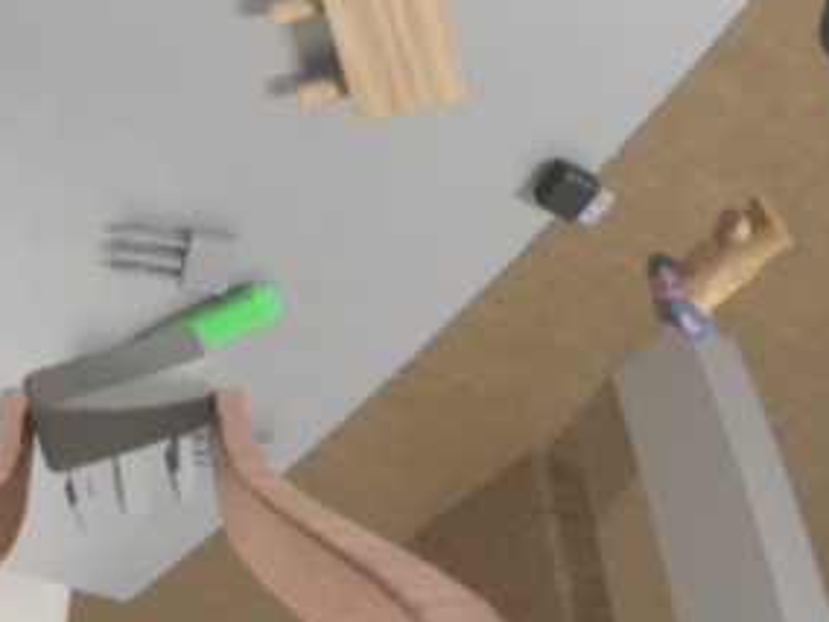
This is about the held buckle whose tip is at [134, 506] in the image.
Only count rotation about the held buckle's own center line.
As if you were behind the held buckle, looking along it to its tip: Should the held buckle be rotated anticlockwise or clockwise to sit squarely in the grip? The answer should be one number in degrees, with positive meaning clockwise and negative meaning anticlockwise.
18.2

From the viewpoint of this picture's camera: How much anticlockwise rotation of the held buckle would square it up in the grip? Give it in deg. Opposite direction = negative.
-18.2

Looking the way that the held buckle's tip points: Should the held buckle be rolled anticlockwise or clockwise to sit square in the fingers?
Clockwise
